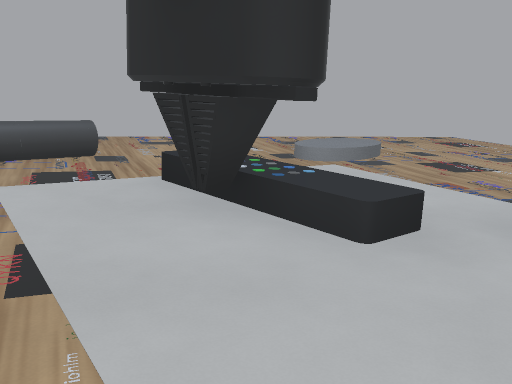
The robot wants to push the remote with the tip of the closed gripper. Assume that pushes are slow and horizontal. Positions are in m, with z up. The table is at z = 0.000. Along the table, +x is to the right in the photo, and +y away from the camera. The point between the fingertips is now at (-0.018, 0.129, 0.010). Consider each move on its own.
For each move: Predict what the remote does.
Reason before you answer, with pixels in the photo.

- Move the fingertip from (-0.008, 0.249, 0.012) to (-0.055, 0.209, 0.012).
Center of mass: (269, 183)
Path: (236, 155) to (168, 160)
Looking along the push, its line passes 0.088 m right of the center of mass.
Pushing on the right turns it counterclockwise.
Answer: It slides, and turns counterclockwise by about 25° (seen from above).

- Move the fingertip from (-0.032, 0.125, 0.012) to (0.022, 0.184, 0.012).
Center of mass: (269, 183)
Path: (182, 185) to (279, 170)
Looking along the push, its line passes 0.016 m left of the center of mass.
Pushing on the left turns it clockwise.
Answer: It slides, and turns clockwise by about 30° (seen from above).

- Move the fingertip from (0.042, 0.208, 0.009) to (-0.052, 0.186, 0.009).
Center of mass: (269, 183)
Path: (305, 171) to (166, 171)
Looking along the push, its line passes 0.048 m right of the center of mass.
Pushing on the right turns it counterclockwise.
Answer: It slides, and turns counterclockwise by about 30° (seen from above).

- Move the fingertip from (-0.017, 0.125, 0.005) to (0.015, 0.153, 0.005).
Center of mass: (269, 183)
Path: (210, 199) to (268, 191)
The line of the push goes through the center of mass.
That leaves almost no lever to turn it.
Answer: It slides along with almost no turn.

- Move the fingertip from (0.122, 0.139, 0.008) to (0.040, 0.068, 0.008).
Center of mass: (269, 183)
Path: (460, 198) to (333, 227)
Looking along the push, its line passes 0.080 m left of the center of mass.
Pushing on the left turns it clockwise.
Answer: It slides, and turns clockwise by about 35° (seen from above).

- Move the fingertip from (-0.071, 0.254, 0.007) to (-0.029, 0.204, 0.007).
Center of mass: (269, 183)
Path: (157, 157) to (204, 170)
The line of the push goes through the center of mass.
That leaves almost no lever to turn it.
Answer: It slides along with almost no turn.

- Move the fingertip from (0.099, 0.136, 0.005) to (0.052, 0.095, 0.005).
Center of mass: (269, 183)
Path: (421, 202) to (349, 218)
Looking along the push, its line passes 0.068 m left of the center of mass.
Pushing on the left turns it clockwise.
Answer: It slides, and turns clockwise by about 20° (seen from above).

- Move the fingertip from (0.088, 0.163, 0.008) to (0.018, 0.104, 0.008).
Center of mass: (269, 183)
Path: (387, 187) to (278, 205)
Looking along the push, its line passes 0.039 m left of the center of mass.
Pushing on the left turns it clockwise.
Answer: It slides, and turns clockwise by about 35° (seen from above).
